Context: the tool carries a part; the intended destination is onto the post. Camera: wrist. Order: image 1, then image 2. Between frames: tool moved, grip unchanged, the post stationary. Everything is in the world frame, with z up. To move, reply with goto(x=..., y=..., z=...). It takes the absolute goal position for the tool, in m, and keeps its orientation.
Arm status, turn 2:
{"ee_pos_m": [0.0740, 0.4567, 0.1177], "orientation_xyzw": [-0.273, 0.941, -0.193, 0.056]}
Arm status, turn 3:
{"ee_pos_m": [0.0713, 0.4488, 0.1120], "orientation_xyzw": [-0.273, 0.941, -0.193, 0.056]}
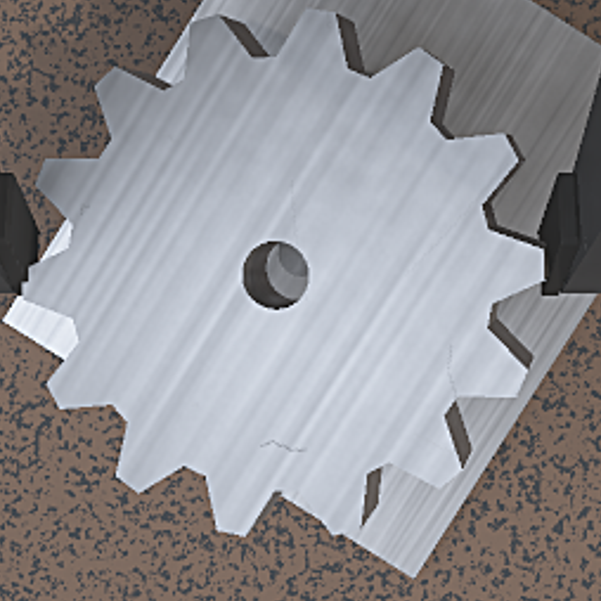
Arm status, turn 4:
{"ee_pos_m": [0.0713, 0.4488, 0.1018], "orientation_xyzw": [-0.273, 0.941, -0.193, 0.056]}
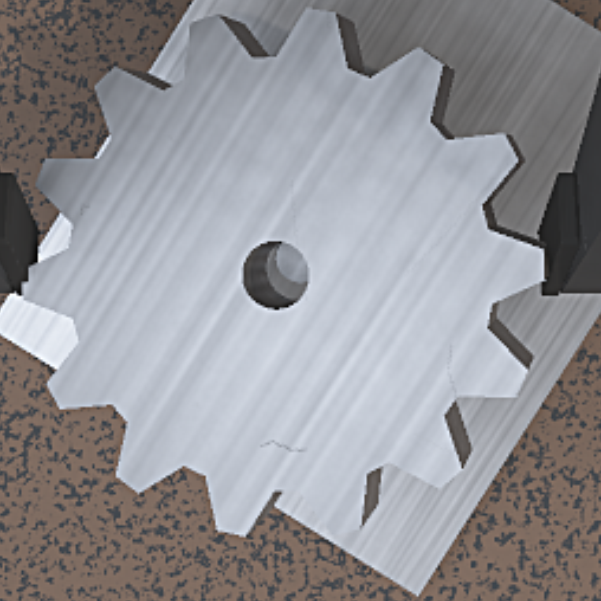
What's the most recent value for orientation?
[-0.273, 0.941, -0.193, 0.056]
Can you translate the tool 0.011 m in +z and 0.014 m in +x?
goto(x=0.0853, y=0.4488, z=0.1128)
